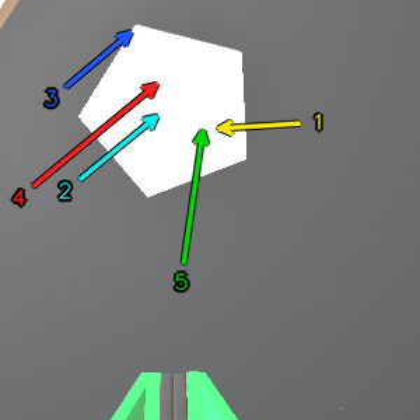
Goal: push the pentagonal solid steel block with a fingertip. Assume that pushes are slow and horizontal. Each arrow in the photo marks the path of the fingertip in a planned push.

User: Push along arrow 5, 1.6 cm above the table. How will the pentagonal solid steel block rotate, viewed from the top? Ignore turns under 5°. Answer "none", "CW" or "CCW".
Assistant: CCW
